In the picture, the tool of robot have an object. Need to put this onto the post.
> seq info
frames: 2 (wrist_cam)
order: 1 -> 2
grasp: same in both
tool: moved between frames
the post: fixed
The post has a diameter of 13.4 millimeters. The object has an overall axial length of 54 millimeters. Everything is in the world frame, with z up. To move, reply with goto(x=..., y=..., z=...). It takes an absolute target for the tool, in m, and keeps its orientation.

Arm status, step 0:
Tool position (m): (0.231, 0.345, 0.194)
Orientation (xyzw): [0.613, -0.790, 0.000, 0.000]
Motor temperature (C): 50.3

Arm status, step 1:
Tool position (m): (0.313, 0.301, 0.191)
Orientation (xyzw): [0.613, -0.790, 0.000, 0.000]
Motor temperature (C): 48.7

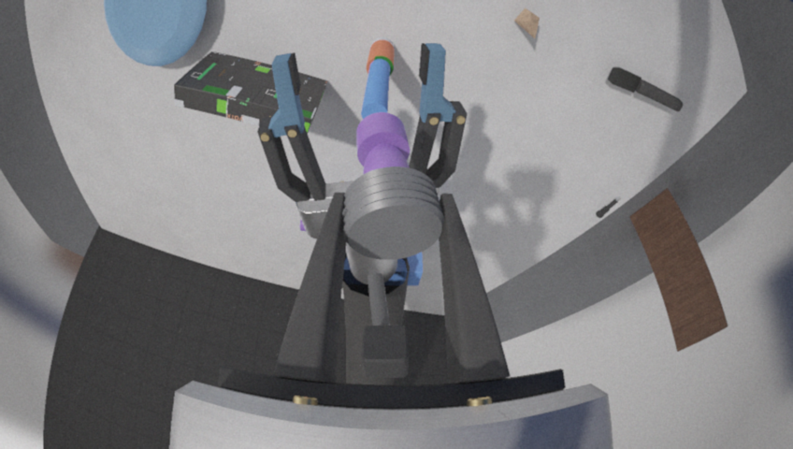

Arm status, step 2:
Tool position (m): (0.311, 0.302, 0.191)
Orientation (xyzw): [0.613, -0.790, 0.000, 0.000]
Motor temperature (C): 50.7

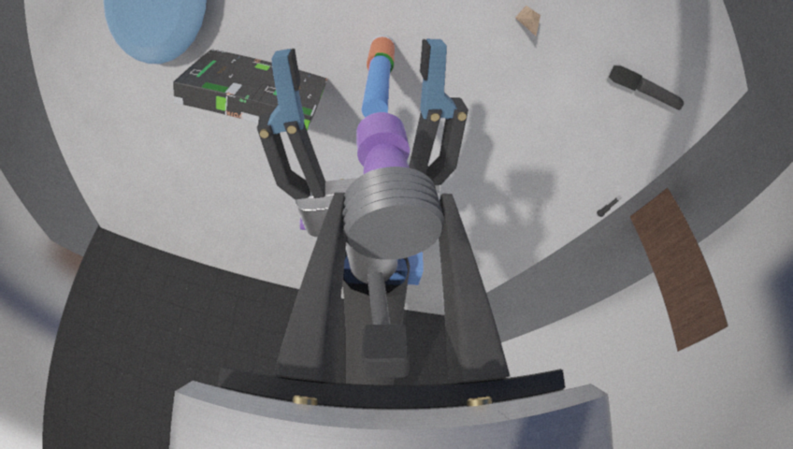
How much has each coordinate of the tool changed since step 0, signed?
(0.080, -0.043, -0.003)
